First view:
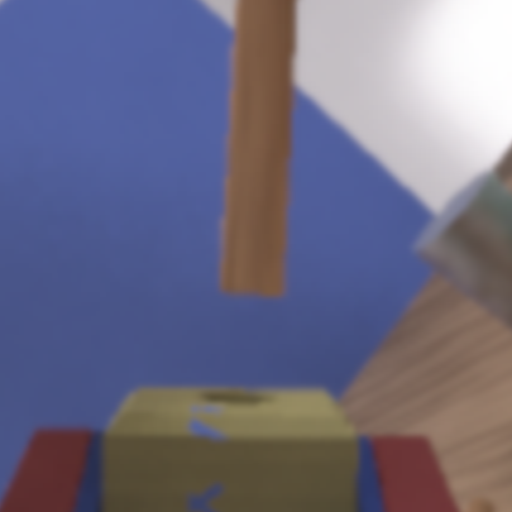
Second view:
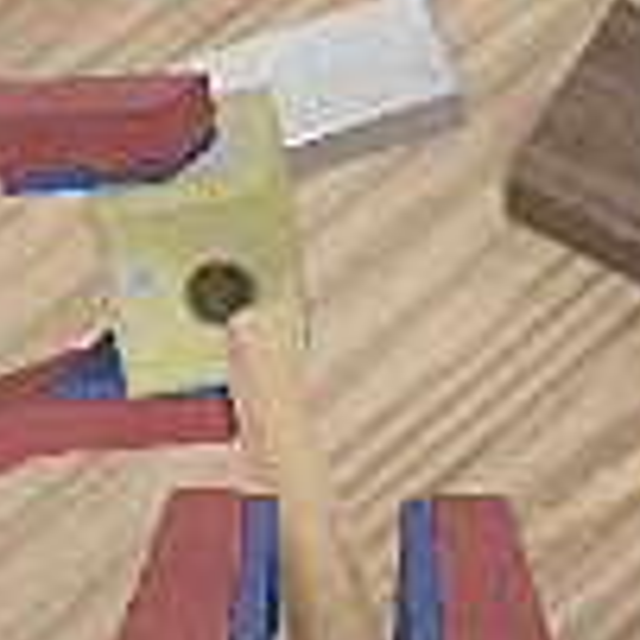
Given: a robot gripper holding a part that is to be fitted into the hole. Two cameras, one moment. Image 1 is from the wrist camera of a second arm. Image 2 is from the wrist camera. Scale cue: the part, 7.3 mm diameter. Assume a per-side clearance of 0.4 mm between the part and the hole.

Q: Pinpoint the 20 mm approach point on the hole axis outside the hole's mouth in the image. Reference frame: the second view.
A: (215, 366)
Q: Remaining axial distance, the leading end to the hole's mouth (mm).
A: 11 mm
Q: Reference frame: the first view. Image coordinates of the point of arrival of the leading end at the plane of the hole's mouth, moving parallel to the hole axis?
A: (249, 392)
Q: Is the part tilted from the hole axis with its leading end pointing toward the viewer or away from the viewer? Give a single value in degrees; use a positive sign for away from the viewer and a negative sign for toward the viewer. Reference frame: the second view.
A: -1
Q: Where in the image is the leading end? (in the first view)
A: (251, 293)
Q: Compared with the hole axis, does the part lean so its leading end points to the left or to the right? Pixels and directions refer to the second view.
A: Left
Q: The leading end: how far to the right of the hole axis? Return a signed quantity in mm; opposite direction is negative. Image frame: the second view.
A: +4
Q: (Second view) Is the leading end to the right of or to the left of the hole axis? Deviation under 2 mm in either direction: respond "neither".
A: Right
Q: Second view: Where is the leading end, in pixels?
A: (253, 338)
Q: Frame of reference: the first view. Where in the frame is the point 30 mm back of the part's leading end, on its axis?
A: (265, 36)
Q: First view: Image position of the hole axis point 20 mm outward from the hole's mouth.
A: (242, 215)
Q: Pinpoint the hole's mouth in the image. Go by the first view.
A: (239, 397)
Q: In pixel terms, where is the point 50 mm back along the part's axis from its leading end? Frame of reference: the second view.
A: (322, 591)
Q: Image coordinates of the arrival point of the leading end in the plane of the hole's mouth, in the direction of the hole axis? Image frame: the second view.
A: (254, 299)
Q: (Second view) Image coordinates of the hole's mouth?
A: (220, 295)
